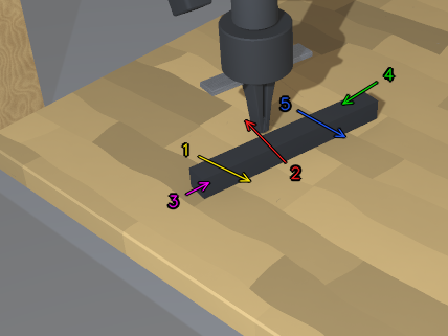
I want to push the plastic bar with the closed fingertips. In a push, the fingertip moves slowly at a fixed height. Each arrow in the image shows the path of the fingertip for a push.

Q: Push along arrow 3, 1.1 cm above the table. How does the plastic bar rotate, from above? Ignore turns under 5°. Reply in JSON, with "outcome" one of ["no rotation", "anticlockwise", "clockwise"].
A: {"outcome": "no rotation"}

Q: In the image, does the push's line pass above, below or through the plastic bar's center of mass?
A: Through it

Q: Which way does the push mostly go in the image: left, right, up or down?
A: right

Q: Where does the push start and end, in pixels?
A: From (186, 194) to (208, 182)
